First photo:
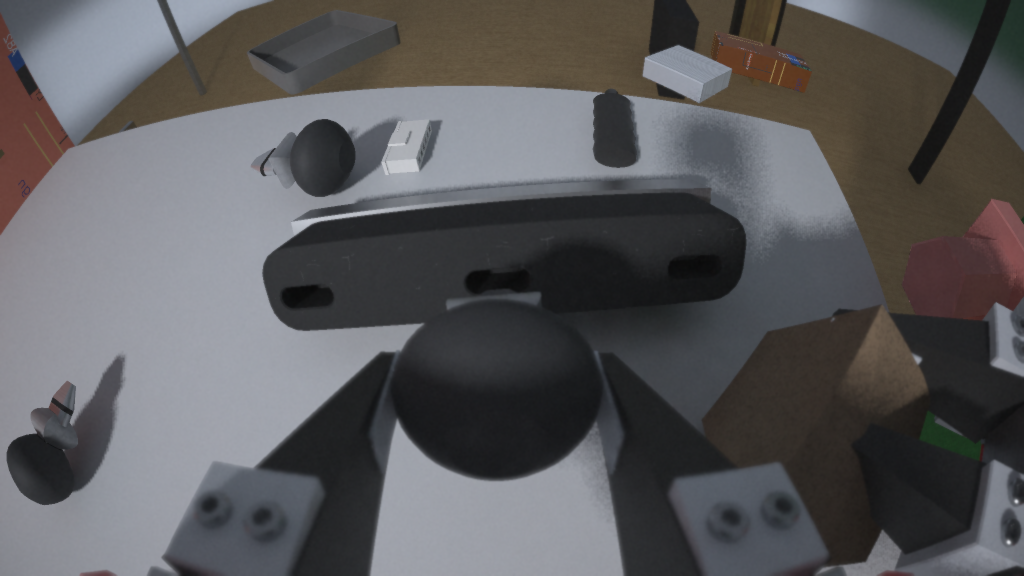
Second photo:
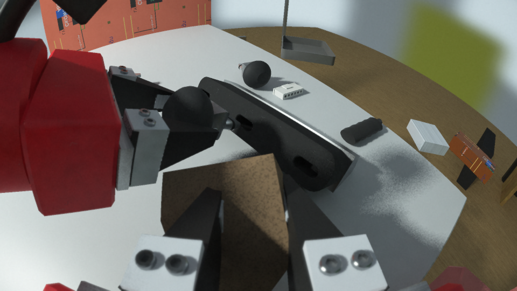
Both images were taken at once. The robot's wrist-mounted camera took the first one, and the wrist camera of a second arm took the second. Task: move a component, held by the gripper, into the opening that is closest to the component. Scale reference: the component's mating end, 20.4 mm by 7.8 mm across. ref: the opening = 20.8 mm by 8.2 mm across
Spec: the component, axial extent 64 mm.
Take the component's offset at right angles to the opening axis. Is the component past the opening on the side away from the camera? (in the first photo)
Yes

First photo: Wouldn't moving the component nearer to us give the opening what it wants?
Yes

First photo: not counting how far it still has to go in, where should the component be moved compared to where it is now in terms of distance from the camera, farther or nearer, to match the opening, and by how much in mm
nearer, 1.1 mm

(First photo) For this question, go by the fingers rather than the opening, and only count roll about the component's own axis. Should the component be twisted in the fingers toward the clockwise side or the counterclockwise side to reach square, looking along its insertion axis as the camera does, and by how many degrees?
the clockwise side, 5 degrees

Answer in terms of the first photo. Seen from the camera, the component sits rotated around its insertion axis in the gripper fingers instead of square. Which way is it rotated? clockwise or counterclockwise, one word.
counterclockwise

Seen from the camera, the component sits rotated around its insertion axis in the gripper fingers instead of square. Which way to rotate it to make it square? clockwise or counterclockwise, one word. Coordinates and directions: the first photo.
clockwise
